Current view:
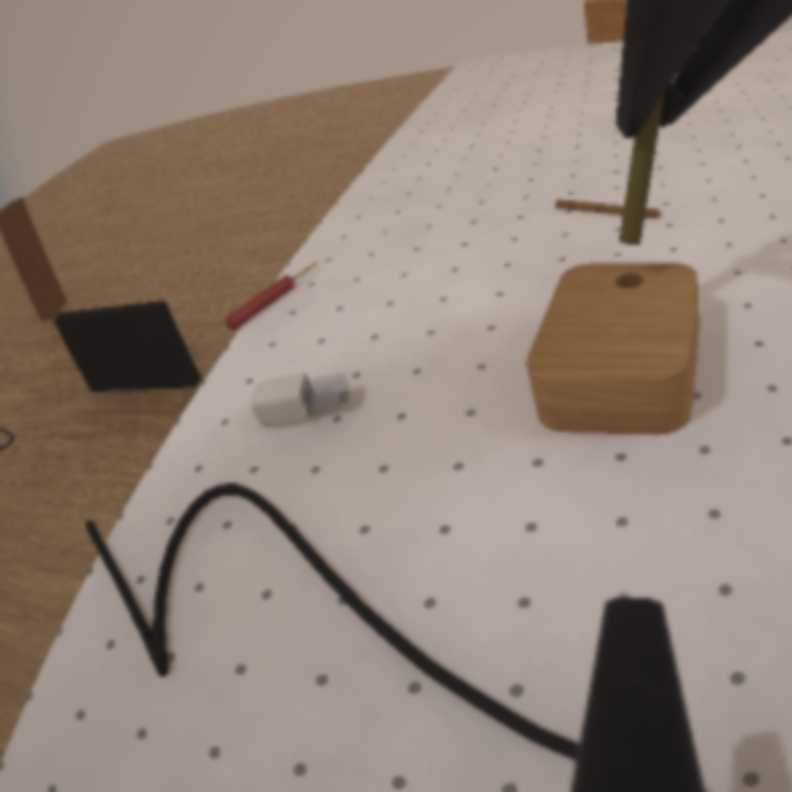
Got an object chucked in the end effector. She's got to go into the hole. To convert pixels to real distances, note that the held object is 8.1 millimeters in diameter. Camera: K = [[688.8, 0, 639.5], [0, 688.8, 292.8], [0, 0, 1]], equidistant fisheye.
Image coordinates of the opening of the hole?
(629, 280)

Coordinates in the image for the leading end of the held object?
(629, 241)

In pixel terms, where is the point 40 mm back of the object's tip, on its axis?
(647, 130)

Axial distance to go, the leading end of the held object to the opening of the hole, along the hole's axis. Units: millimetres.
15.5 mm

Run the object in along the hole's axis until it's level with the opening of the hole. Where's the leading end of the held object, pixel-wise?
(633, 279)

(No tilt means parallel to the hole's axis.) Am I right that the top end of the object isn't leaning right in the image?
No

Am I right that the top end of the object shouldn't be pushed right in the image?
Yes

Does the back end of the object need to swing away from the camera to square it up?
No

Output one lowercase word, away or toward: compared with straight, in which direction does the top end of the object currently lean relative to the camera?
away
